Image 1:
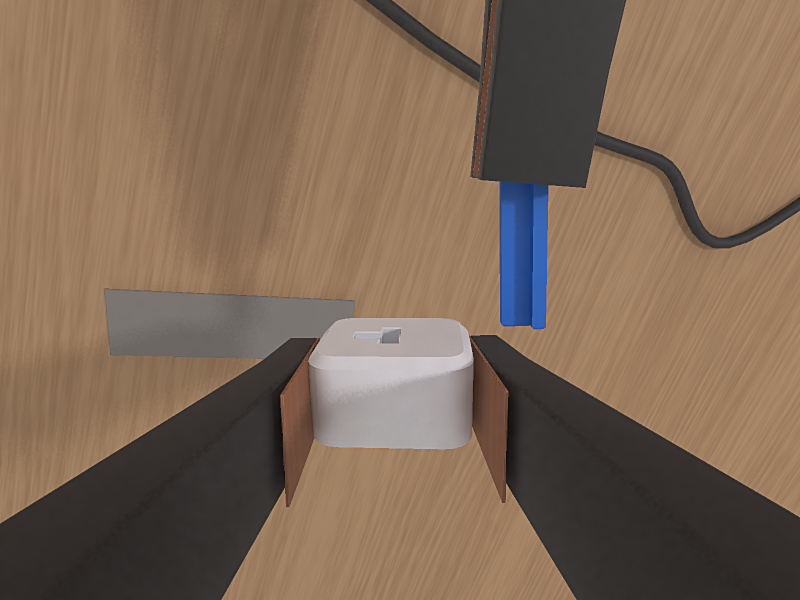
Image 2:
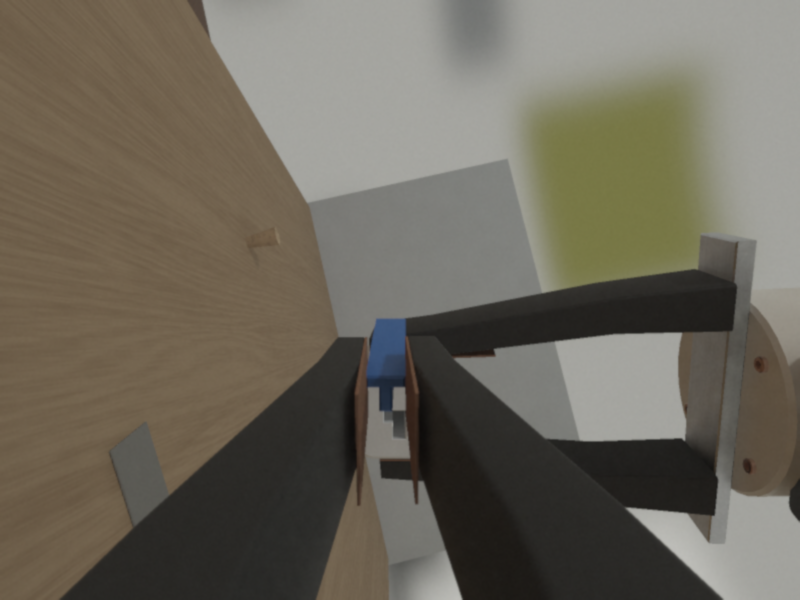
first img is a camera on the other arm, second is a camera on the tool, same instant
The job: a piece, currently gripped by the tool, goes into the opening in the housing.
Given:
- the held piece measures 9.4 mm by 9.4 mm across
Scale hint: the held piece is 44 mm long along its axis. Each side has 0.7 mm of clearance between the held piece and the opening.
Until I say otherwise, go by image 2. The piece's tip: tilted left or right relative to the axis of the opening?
right
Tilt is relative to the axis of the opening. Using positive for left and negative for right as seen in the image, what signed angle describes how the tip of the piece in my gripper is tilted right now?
-2.4°
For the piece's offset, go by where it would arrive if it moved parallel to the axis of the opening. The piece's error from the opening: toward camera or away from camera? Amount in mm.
Toward camera, 34.2 mm.
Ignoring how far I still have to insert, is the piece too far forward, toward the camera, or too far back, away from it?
It's too far forward.
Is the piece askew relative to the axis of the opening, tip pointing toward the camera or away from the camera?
toward
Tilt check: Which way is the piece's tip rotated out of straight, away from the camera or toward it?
The tip is rotated 1.8° toward the camera.
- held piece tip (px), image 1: (521, 324)
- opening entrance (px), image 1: (376, 335)
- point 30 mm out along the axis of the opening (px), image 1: (372, 206)
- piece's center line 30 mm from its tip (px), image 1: (521, 195)
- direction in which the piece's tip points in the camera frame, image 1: [0.05, 0.97, 0.23]
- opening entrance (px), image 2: (399, 425)
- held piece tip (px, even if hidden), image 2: (391, 331)
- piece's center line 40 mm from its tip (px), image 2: (386, 387)
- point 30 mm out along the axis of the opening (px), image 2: (402, 477)
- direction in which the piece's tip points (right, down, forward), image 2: [0.01, -0.28, 0.96]
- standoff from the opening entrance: 1.6 mm
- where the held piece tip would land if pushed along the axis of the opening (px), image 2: (391, 330)
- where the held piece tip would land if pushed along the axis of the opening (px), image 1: (520, 331)
